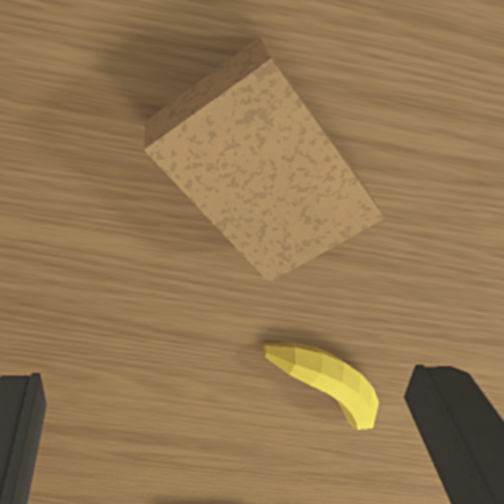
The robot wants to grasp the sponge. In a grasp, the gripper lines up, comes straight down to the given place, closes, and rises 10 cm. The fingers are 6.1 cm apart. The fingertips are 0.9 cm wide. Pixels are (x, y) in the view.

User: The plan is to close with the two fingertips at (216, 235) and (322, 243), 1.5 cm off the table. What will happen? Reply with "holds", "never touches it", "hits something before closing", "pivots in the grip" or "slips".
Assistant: slips
